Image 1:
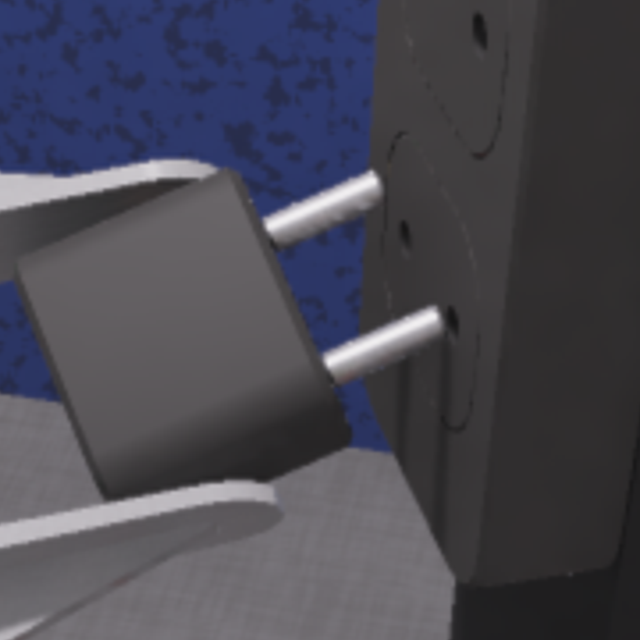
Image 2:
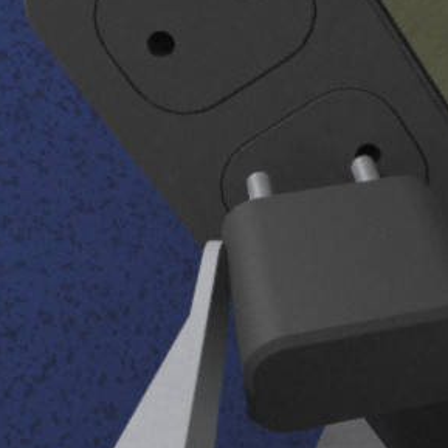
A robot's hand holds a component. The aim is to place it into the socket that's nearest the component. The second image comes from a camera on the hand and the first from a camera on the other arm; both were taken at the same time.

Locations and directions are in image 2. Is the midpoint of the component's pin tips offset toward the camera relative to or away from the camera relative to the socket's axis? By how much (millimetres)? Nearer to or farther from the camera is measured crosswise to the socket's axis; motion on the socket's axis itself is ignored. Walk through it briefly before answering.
Image 2: tip at (311, 171), socket at (325, 183)
Image 1: tip at (412, 253), socket at (428, 282)
Let g be the gap along the axis, d the offset away from image 2's camera, and s the offset to the right in image 2
s ≈ -2.5 mm
In image 2 it looks -2.2 mm out along the axis: 0.37 g + 0.93 d + 0.02 s = -2.2
In image 1 it looks 1.6 mm out along the axis: 0.96 g + 0.27 d - 0.11 s = 1.6
Solving: g = 2.3 mm, d = -3.2 mm
Answer: Toward, 3.2 mm

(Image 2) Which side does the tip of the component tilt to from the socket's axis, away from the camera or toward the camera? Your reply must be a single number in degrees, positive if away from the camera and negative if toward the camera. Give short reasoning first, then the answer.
If it were straight, the component would be seen about 21° from end-on
It's seen about 41° from end-on
Its rear end leans 41 - 21 = 20° away from the camera, so its tip points toward the camera
Answer: -20

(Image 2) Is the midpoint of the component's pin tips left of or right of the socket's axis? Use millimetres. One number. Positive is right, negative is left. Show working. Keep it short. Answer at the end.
Tip at (311, 171), socket at (325, 183)
Gap along the axis ≈ 2.3 mm
Pushed straight in, it lands at (311, 167)
Its miss has a component of 13.5 px left
Scale that way ≈ 5.46 px/mm
Offset = 13.5 / 5.46 = 2.5 mm
Answer: -2.5

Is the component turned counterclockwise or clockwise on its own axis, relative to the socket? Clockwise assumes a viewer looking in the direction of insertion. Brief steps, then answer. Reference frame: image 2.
Across its tip, its midline runs from (247, 181) to (373, 162)
Matched to the socket, that would run from (257, 204) to (365, 138)
So it's rolled about 30° clockwise
Answer: Clockwise

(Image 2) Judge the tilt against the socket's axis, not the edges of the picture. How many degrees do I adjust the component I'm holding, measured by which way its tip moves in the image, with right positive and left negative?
10°

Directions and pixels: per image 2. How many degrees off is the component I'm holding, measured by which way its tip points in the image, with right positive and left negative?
-10°
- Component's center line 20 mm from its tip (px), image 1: (259, 320)
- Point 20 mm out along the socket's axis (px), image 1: (268, 301)
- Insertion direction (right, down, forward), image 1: [0.95, -0.16, 0.27]
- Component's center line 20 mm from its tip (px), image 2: (334, 250)
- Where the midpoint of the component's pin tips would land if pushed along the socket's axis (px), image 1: (429, 251)

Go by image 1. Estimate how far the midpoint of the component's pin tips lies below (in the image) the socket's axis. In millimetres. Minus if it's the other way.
-3.6

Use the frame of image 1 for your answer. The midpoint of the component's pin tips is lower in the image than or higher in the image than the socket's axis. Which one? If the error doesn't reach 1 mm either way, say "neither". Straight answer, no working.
Higher
